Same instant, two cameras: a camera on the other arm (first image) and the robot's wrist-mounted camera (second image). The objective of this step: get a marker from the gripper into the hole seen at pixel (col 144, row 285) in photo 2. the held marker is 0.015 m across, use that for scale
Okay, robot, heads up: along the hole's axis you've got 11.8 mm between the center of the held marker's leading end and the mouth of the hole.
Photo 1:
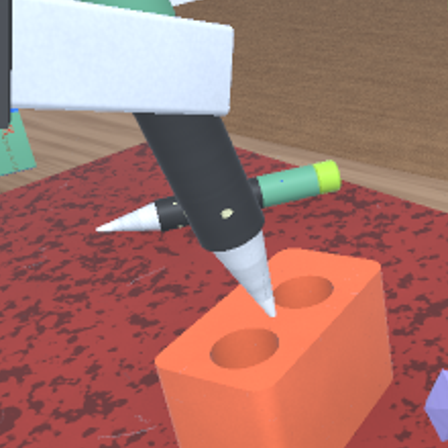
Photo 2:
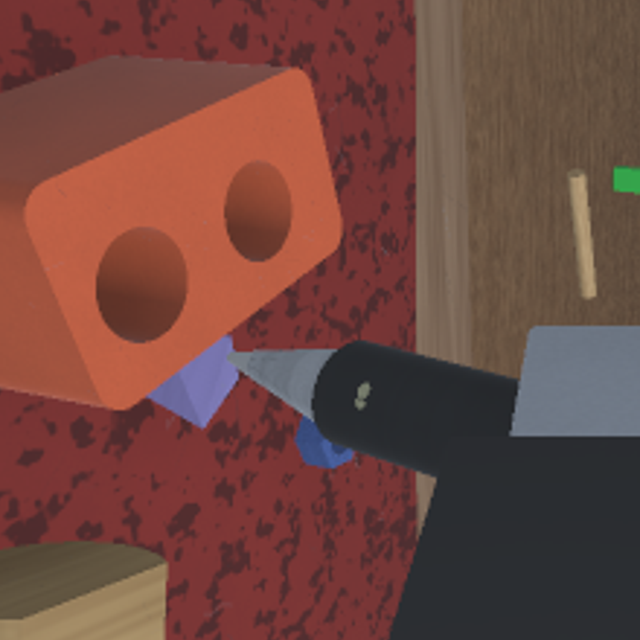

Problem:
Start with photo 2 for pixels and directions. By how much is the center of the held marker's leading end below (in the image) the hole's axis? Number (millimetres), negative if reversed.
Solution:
8.7
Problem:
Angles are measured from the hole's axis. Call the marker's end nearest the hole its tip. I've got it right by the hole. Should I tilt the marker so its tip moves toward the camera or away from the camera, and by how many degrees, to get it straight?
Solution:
Tip toward the camera, 13°
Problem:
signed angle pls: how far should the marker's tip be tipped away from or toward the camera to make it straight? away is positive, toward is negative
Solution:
-13°
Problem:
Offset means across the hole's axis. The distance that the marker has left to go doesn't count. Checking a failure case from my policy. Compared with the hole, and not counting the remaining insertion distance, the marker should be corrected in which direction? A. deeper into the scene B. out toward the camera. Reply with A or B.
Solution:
B
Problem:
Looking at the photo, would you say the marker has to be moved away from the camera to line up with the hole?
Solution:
No
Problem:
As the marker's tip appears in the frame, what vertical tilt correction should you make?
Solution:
Tip tilted down
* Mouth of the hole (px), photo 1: (244, 347)
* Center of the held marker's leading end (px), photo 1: (273, 315)
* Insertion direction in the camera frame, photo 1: [0.09, 0.88, 0.46]
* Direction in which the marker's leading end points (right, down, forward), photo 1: [0.24, 0.77, 0.60]
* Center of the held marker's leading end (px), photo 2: (230, 357)
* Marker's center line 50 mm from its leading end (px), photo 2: (489, 432)
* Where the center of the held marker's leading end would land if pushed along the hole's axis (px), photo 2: (167, 346)
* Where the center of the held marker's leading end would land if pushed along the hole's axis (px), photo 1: (280, 355)
